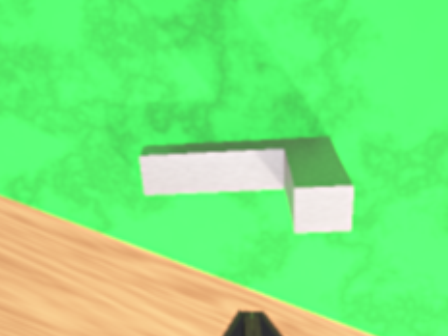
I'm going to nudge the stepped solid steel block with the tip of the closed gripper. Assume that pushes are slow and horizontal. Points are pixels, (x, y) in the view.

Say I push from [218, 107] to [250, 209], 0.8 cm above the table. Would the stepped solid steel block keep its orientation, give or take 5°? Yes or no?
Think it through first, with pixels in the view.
In the view, it goes mostly down.
The center of mass is at [268, 174]. Projected to the push's height, it's at [266, 164].
The push's line passes left of the center of mass.
Pushing down, left of the center of mass, turns it counterclockwise.
Answer: No
